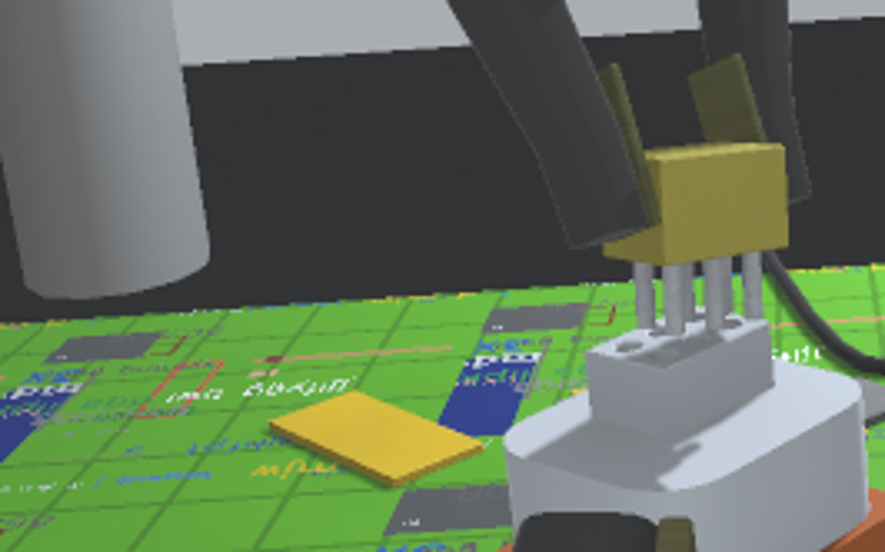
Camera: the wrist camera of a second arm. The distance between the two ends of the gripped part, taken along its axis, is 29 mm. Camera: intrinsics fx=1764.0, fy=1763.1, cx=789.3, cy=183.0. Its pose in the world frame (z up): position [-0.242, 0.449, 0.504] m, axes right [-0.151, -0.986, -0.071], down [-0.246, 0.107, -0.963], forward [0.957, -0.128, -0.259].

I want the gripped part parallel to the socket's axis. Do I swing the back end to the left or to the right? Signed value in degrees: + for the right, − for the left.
-2

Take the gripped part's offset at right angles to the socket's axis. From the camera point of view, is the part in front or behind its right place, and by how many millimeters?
In front, 3.4 mm

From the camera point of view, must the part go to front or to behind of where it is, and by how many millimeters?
To behind, 3.4 mm

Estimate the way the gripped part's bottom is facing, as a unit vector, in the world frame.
[-0.15, 0.05, -0.99]

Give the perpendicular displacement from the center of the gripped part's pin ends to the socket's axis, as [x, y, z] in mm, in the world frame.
[3.7, 3.7, 0.0]

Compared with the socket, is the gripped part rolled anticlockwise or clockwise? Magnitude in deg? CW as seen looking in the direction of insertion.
Clockwise, 11 degrees

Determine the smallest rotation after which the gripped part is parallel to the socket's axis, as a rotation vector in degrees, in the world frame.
[-3, -8, 0]

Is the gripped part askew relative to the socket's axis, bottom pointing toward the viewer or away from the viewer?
Toward

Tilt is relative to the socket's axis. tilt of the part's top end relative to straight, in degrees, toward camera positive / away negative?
-9°

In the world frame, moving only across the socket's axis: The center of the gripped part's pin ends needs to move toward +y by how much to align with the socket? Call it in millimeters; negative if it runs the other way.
3.7

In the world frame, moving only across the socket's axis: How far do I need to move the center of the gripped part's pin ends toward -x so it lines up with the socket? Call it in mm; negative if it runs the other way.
-3.7

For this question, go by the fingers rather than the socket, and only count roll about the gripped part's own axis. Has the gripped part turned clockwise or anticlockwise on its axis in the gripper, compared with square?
Clockwise
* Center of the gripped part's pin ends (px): [700, 323]
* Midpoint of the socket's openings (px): [677, 335]
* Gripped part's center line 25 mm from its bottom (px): [693, 172]
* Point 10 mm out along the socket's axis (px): [672, 278]
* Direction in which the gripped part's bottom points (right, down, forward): [0.04, 0.99, 0.11]
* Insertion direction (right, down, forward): [0.07, 0.96, 0.26]
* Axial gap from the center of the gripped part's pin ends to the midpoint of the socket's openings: 2.9 mm
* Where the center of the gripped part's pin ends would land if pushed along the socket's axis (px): [702, 340]
